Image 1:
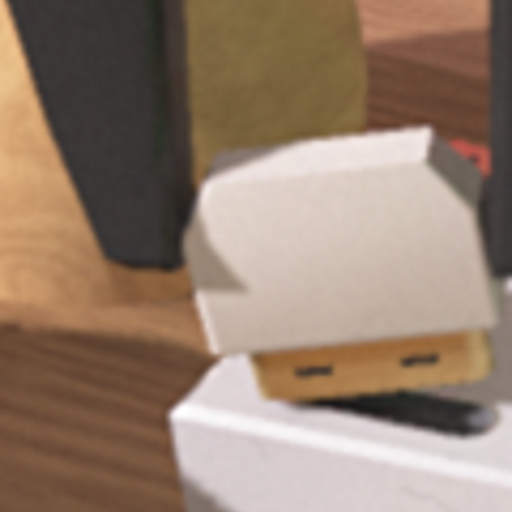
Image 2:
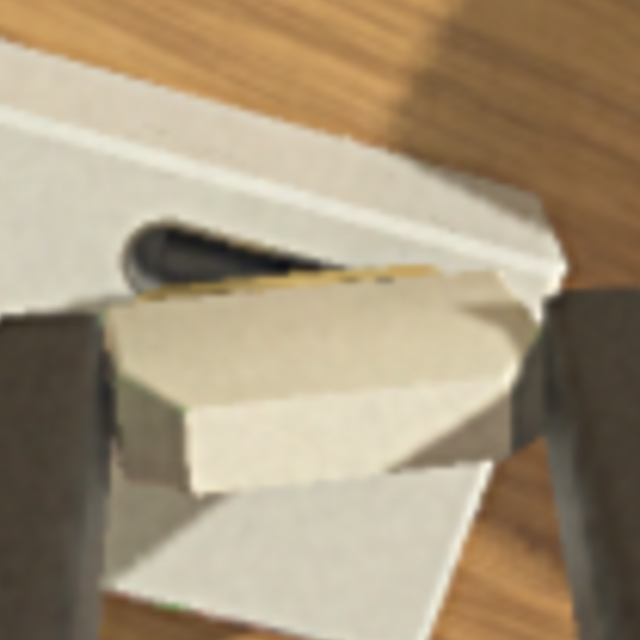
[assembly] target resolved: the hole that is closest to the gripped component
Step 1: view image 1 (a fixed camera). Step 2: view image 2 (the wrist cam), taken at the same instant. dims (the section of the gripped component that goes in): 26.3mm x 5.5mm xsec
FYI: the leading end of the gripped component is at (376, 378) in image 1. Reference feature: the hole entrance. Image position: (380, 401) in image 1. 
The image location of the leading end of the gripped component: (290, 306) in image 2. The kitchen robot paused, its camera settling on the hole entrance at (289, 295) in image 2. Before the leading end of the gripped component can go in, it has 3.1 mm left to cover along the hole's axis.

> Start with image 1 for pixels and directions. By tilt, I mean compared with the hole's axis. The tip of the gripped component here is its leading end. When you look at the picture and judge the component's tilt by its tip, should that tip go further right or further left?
The tip should go further left.

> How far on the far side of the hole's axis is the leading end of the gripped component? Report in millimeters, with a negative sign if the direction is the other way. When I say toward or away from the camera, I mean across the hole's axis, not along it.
-0.3

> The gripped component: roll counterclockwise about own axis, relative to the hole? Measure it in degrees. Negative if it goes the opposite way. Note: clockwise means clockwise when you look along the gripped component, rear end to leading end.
20
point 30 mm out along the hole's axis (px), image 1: (353, 157)
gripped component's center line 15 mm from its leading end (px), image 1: (346, 262)
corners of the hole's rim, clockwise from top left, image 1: (285, 365), (502, 408), (478, 439), (258, 394)
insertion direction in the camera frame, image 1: [0.04, 0.80, 0.60]
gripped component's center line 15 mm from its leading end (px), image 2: (321, 370)
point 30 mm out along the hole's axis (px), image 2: (304, 450)
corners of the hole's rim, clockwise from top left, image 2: (142, 217), (454, 304), (430, 370), (121, 287)
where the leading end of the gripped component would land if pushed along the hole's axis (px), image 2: (289, 292)
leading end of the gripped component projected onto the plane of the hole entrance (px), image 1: (379, 403)
